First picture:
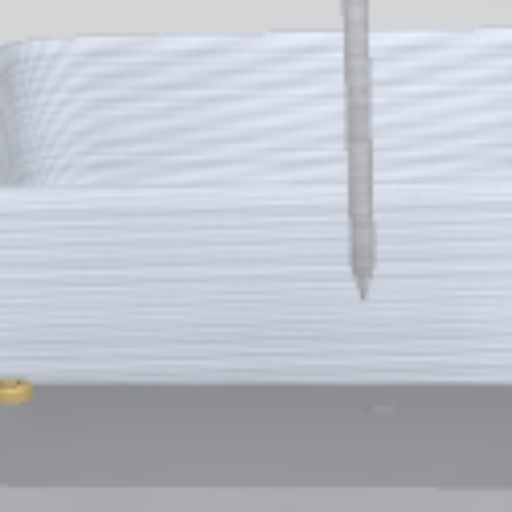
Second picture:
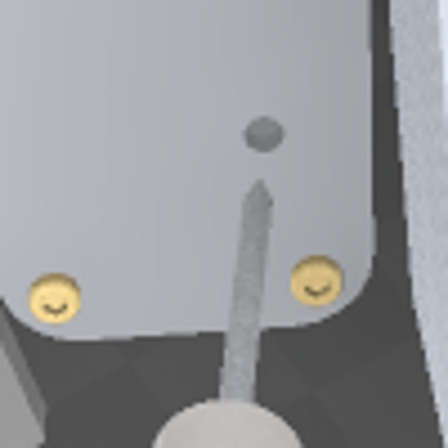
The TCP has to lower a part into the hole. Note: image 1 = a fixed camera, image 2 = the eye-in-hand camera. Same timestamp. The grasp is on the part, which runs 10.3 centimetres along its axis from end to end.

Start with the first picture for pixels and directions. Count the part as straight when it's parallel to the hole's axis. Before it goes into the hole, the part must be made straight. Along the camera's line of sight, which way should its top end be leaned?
Away from the camera
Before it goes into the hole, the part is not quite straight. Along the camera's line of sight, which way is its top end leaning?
Toward the camera
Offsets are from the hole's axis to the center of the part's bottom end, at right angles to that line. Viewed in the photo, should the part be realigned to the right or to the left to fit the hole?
Right
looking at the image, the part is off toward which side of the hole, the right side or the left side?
the left side
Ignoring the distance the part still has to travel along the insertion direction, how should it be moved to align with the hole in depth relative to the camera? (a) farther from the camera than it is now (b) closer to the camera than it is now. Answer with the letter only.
a
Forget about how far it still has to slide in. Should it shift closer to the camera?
No
